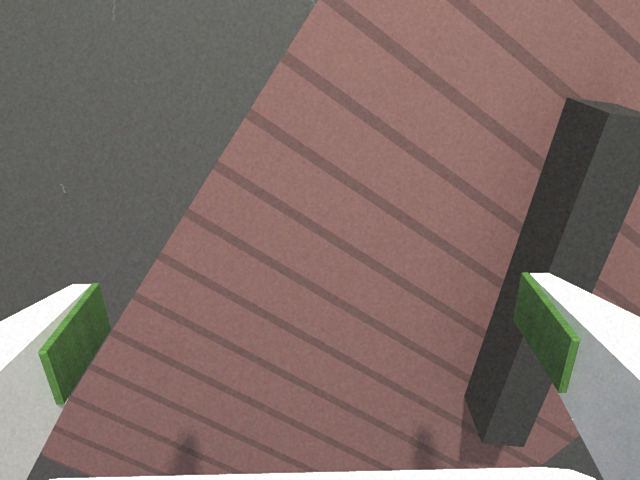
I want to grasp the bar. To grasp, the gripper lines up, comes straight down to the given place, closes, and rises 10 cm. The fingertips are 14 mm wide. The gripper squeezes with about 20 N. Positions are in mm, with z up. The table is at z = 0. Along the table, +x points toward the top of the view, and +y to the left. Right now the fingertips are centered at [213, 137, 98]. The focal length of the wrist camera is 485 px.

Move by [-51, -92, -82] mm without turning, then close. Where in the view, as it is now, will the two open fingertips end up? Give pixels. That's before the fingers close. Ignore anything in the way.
[402, 298] and [632, 292]

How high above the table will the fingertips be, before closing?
16 mm

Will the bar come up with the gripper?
Yes.
